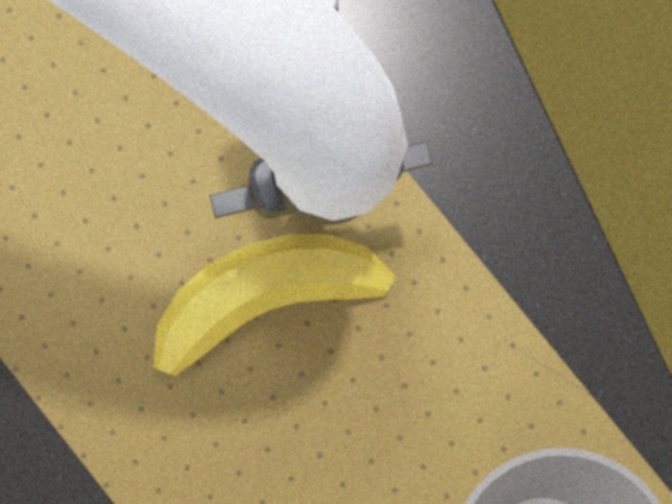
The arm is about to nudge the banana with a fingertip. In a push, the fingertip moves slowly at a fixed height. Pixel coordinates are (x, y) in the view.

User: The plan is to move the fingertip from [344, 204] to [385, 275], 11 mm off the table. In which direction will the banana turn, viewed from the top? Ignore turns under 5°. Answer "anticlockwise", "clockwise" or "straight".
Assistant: clockwise
